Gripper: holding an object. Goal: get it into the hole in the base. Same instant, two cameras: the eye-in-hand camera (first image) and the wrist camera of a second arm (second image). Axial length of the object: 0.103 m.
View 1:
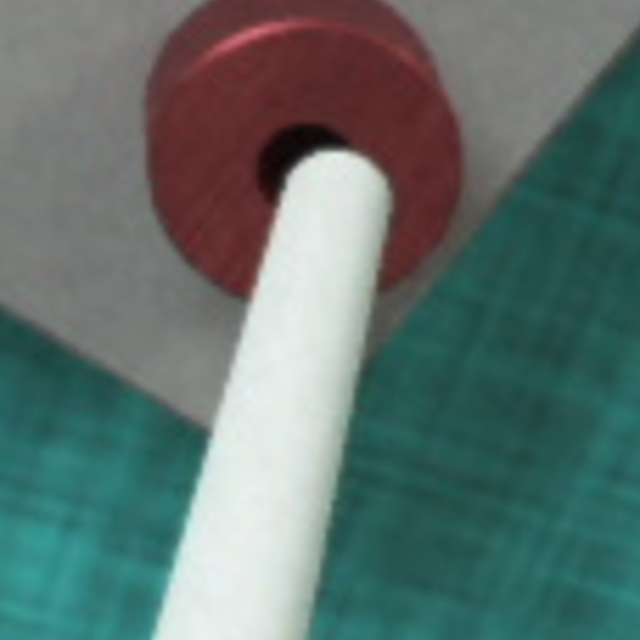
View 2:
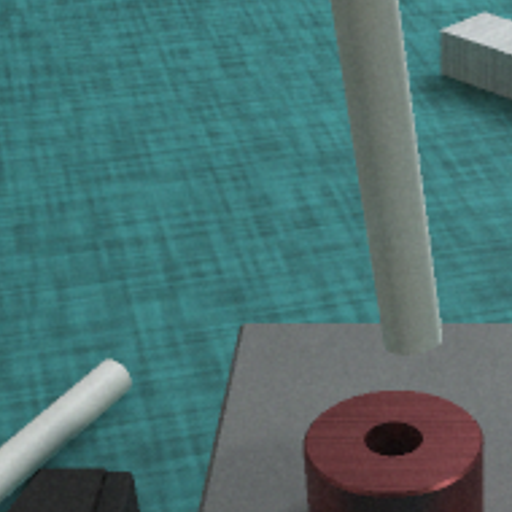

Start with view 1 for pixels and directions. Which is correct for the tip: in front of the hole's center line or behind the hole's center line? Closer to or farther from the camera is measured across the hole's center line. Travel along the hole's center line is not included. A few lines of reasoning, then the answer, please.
View 1: tip at (337, 199), hole at (306, 170)
View 2: tip at (413, 342), hole at (393, 438)
Let g be the gap along the axis, d the offset away from view 1's camera, and s the offset to the right in view 1
s ≈ 1.4 mm
In view 1 it looks 2.2 mm out along the axis: 0.35 g + 0.94 d - 0.01 s = 2.2
In view 2 it looks 10.3 mm out along the axis: 0.82 g - 0.41 d - 0.41 s = 10.3
Solving: g = 12.2 mm, d = -2.2 mm
So: in front
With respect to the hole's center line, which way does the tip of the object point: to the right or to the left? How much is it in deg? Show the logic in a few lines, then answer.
Tip at (337, 199)
50 mm back along its center line: (239, 601)
If it were straight, that would be at (431, 592)
The difference has a component of 189.7 px to the left
At about 22.5 px/mm, that's 189.7 / 22.5 = 8.4 mm
Its back end leans asin(8.4 / 50) = 10° that way, so its tip points to the right
So: right, 10 degrees
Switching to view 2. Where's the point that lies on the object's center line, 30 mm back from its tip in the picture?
(372, 58)
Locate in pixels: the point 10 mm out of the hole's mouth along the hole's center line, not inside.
(390, 363)
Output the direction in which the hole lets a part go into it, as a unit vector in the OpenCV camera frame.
[0.01, 0.75, 0.66]
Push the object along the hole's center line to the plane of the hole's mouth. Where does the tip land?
(416, 435)
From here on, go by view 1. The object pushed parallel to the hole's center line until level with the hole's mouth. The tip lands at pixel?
(321, 135)
